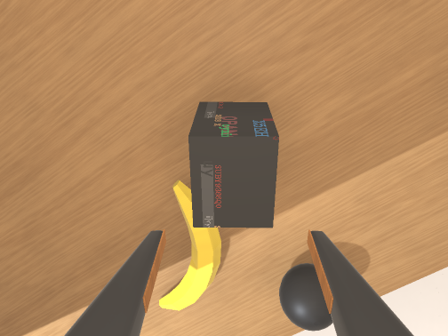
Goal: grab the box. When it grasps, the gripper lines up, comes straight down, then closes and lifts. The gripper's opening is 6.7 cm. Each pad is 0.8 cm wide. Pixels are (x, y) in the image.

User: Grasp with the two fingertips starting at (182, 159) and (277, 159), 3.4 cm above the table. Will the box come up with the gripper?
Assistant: Yes
